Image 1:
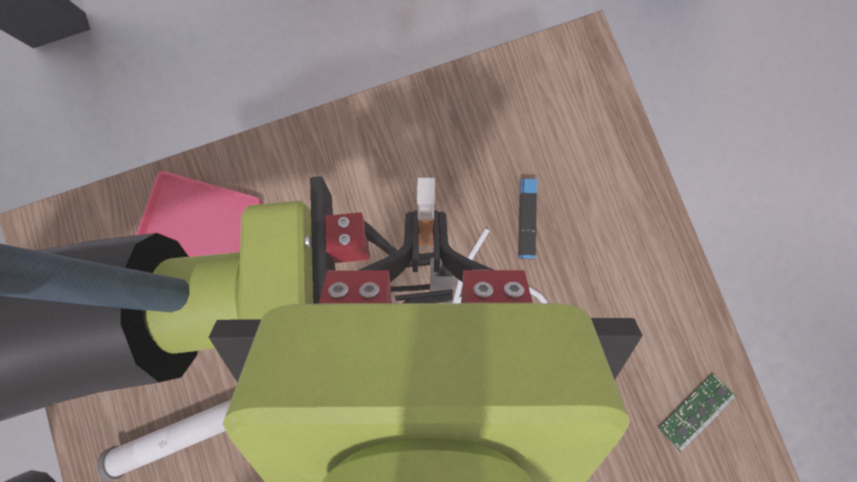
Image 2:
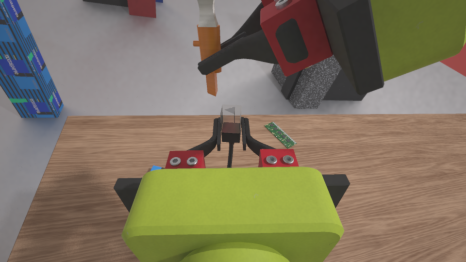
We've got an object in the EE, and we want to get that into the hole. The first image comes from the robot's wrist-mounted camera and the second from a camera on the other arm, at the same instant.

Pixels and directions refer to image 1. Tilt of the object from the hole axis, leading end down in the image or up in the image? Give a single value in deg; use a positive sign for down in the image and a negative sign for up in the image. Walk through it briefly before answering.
Leading end at (425, 241)
30 mm back along its center line: (425, 213)
If it were straight, that would be at (425, 213)
The difference has a component of 0.0 px up in the image
At about 2.85 px/mm, that's 0.0 / 2.85 = 0.0 mm
Its tail end leans asin(0.0 / 30) = 0° that way
Answer: 0

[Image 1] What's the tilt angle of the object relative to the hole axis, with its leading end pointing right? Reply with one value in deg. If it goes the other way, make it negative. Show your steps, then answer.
Leading end at (425, 241)
30 mm back along its center line: (425, 213)
If it were straight, that would be at (425, 213)
The difference has a component of 0.0 px left
At about 3.05 px/mm, that's 0.0 / 3.05 = 0.0 mm
Its tail end leans asin(0.0 / 30) = 0° that way
Answer: 0

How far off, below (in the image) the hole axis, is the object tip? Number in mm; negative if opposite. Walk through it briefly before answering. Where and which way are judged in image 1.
Leading end at (425, 241), hole at (443, 271)
Gap along the axis ≈ 16.5 mm
Pushed straight in, it lands at (425, 252)
Its miss has a component of 19.0 px up in the image
Scale that way ≈ 2.22 px/mm
Offset = 19.0 / 2.22 = 8.6 mm
Answer: -8.6

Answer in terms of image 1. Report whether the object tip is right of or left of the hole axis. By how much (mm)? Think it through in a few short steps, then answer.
Leading end at (425, 241), hole at (443, 271)
Gap along the axis ≈ 16.5 mm
Pushed straight in, it lands at (425, 252)
Its miss has a component of 17.6 px left
Scale that way ≈ 2.29 px/mm
Offset = 17.6 / 2.29 = 7.7 mm
Answer: left, 7.7 mm
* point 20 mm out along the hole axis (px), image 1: (445, 259)
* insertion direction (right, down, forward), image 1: [-0.01, 0.30, 0.95]
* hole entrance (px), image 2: (231, 110)
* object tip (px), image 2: (213, 93)
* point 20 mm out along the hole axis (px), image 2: (230, 81)
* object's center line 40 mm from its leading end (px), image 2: (207, 12)
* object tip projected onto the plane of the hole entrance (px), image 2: (215, 116)
